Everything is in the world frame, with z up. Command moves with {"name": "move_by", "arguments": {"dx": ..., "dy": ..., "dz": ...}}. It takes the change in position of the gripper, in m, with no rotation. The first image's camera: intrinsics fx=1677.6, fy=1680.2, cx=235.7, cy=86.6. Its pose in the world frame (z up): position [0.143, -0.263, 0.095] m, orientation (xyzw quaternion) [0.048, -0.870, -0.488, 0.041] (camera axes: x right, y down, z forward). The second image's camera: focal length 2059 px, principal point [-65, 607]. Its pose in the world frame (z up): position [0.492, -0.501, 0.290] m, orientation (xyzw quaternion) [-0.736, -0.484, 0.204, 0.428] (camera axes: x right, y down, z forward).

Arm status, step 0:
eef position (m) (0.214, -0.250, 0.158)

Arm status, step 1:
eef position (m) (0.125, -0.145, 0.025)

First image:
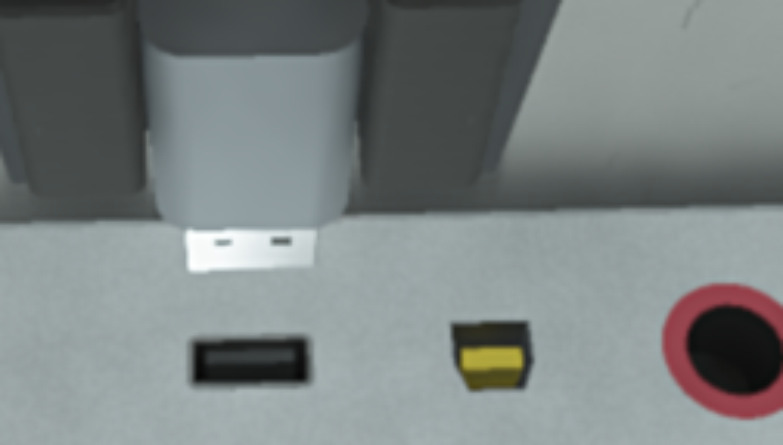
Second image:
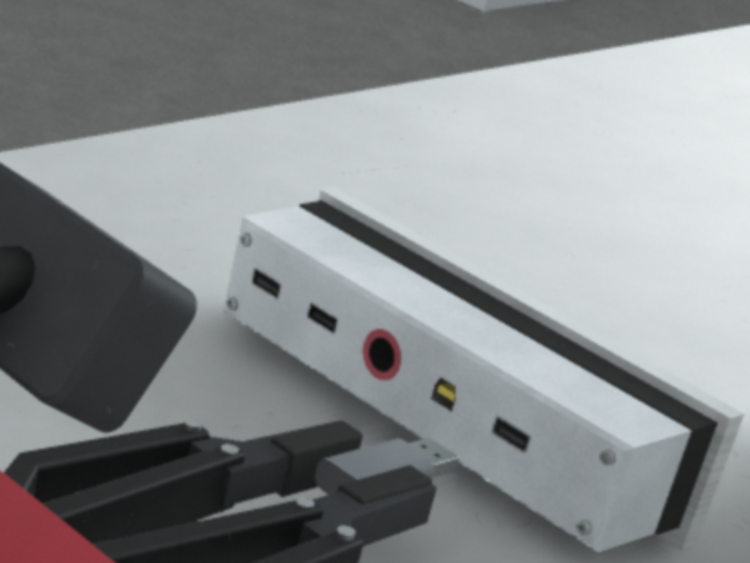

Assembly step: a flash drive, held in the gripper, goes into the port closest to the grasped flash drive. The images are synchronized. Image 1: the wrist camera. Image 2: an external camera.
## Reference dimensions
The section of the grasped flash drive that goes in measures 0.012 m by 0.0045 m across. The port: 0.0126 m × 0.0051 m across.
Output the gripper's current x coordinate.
0.125 m
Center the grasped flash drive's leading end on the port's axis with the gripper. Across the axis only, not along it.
{"name": "move_by", "arguments": {"dx": 0.000, "dy": 0.000, "dz": 0.000}}
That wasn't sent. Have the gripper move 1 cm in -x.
{"name": "move_by", "arguments": {"dx": -0.010, "dy": 0.000, "dz": 0.000}}
